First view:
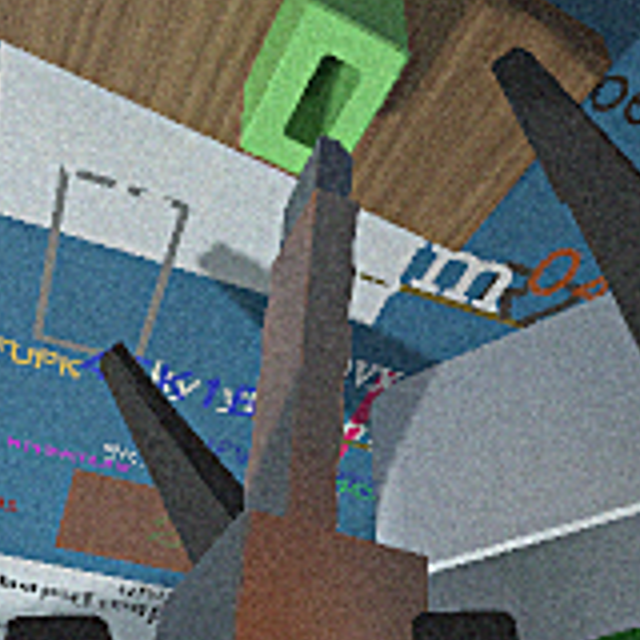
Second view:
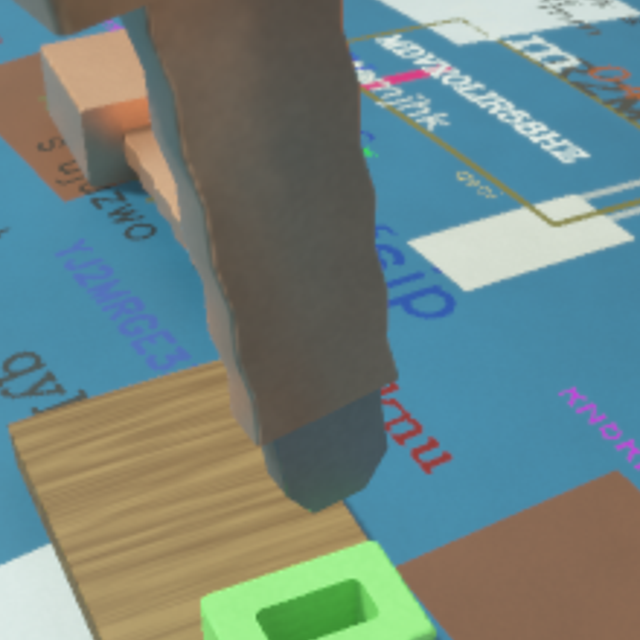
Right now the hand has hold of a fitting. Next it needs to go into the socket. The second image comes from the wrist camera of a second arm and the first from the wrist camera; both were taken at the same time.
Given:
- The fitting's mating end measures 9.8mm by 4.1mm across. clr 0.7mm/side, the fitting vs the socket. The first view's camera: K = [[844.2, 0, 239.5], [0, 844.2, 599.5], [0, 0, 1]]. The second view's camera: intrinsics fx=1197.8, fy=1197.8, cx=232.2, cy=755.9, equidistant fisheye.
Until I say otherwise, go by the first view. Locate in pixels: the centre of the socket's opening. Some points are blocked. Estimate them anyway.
(321, 104)

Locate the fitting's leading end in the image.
(320, 156)

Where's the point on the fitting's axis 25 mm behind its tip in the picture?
(303, 338)

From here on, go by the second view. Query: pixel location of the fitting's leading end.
(334, 492)

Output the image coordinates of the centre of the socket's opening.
(317, 613)

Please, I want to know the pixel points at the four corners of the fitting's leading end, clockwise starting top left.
(300, 498), (354, 471), (367, 487), (313, 514)

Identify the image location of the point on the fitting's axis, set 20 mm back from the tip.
(300, 319)

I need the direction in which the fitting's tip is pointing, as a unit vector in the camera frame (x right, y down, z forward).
[0.19, 0.47, 0.86]

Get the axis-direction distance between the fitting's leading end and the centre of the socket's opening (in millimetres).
14

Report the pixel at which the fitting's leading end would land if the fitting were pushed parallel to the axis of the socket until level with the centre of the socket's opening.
(329, 597)

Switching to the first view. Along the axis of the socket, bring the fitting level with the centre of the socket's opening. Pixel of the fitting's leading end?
(319, 84)

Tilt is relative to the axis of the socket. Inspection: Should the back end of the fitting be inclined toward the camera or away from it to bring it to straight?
The back end should be inclined 8° toward the camera.

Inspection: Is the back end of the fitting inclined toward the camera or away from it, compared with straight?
The back end is inclined 8° away from the camera.

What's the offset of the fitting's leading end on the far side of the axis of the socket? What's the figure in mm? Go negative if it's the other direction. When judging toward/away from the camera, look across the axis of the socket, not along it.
-2

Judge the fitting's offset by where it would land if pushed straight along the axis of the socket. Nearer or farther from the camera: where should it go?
farther

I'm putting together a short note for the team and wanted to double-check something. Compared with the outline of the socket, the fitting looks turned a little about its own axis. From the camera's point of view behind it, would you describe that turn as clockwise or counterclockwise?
Counterclockwise

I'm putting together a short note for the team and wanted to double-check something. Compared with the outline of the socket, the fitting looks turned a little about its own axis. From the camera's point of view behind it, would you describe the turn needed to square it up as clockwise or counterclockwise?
Clockwise

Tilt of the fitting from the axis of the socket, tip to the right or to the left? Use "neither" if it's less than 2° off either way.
right
